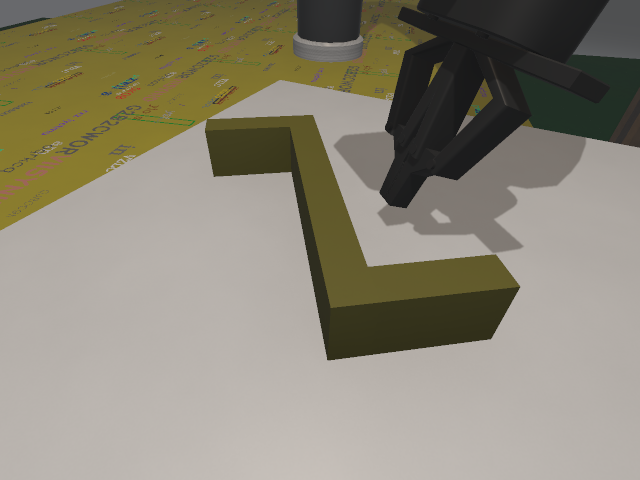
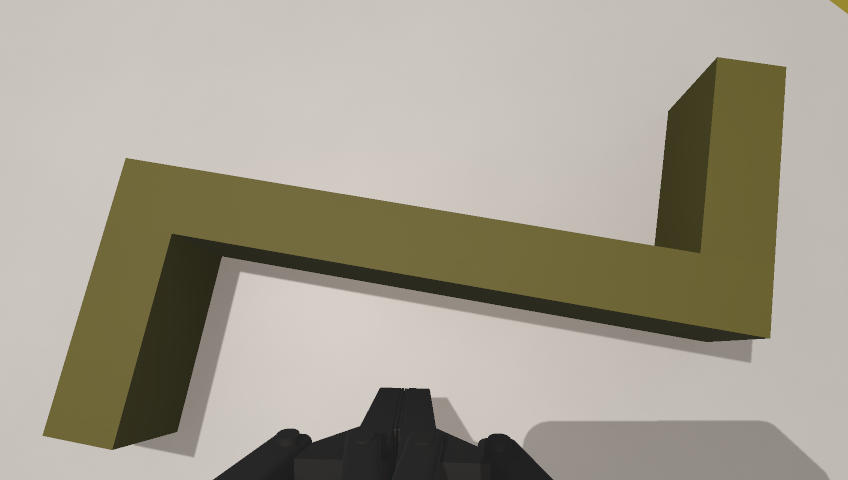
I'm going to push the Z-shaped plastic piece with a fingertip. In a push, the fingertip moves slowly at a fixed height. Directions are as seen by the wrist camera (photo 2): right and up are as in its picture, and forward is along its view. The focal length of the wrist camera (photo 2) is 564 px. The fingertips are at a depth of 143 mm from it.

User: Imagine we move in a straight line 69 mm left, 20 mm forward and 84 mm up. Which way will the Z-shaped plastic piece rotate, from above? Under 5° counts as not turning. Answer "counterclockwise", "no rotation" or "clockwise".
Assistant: clockwise

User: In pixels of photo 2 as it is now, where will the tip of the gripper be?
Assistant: (168, 97)
